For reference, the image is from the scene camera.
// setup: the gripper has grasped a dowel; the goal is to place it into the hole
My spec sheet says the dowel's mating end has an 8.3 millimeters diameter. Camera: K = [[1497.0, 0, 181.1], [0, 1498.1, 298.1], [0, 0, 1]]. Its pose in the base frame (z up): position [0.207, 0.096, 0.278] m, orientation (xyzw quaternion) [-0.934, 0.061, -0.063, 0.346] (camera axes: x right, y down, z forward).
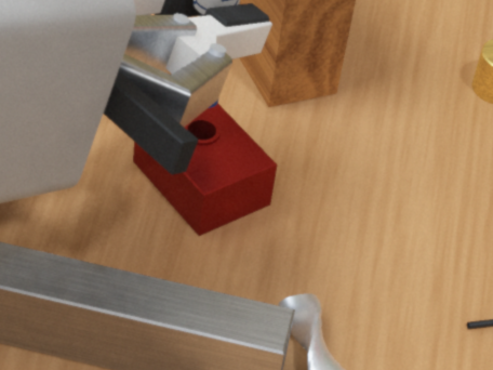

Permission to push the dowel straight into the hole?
Yes. It's lined up and straight, so guide it straight in.
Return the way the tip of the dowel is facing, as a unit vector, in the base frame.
[0.00, 0.00, -1.00]
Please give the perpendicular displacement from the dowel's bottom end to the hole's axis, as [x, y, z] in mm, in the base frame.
[0.1, 0.0, 0.0]
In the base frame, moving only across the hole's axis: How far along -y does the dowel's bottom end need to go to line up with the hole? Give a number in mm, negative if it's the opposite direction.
0
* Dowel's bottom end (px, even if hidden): (205, 100)
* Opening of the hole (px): (201, 130)
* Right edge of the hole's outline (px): (216, 131)
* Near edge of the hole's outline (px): (200, 139)
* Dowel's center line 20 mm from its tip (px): (210, 50)
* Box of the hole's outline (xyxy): [187, 120, 216, 139]
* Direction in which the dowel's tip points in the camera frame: [-0.08, 0.65, 0.75]
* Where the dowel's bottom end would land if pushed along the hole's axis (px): (201, 130)
